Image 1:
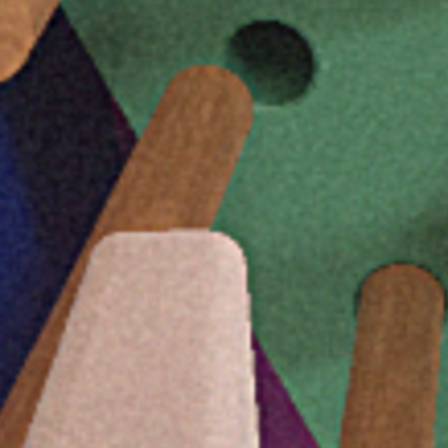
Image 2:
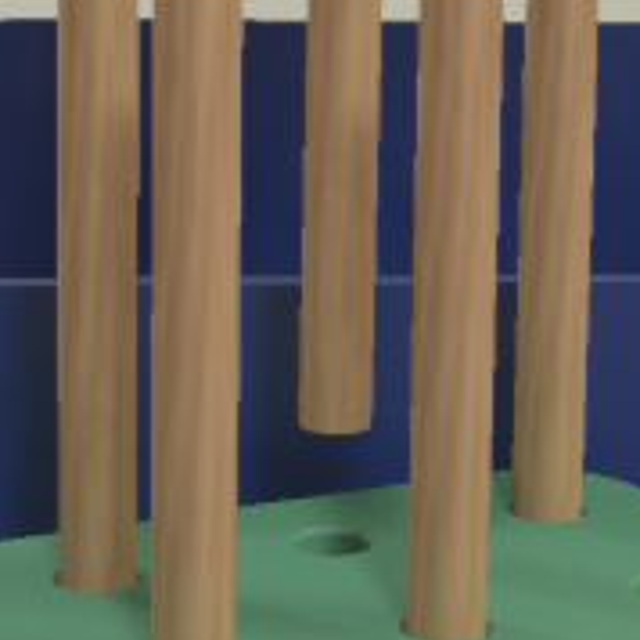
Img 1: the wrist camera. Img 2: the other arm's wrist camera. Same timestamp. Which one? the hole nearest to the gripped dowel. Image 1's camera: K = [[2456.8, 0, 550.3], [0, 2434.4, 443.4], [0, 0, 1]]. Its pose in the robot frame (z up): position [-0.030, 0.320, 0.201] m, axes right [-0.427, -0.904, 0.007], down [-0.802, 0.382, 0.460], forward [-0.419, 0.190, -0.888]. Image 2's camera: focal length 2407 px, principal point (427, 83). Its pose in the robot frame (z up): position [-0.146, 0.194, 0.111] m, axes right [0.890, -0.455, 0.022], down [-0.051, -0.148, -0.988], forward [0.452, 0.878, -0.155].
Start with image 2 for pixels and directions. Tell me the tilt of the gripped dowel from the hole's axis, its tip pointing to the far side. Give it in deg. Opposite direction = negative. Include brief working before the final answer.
If it were straight, the gripped dowel would be seen about 73° from end-on
It's seen about 75° from end-on
Its rear end leans 75 - 73 = 2° to the far side, so its tip points to the near side
So: -2
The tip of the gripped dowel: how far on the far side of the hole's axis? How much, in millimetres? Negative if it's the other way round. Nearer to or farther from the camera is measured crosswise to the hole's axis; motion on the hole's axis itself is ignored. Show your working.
Image 2: tip at (334, 424), hole at (332, 541)
Image 1: tip at (207, 108), hole at (268, 65)
Let g be the gap along the axis, d the offset away from image 2's camera, and s the offset to the right in image 2
s ≈ 0.0 mm
In image 2 it looks 9.0 mm out along the axis: 0.94 g + 0.34 d = 9.0
In image 1 it looks -2.8 mm across the axis (right is positive): -0.95 d - 0.32 s = -2.8
Solving: g = 8.5 mm, d = 2.9 mm
So: 2.9
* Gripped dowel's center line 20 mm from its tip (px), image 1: (154, 226)
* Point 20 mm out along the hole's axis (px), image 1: (235, 174)
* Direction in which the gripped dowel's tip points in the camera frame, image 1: [0.02, -0.45, 0.89]
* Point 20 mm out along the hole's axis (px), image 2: (336, 291)
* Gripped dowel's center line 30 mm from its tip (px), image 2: (344, 45)
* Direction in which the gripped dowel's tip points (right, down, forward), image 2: [-0.03, 0.99, 0.12]
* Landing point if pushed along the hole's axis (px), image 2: (333, 528)
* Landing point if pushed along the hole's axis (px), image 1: (223, 64)
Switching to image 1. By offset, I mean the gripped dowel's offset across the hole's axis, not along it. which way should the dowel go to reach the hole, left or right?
right
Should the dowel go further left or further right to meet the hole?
right
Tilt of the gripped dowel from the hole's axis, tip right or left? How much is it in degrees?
Right, 2°
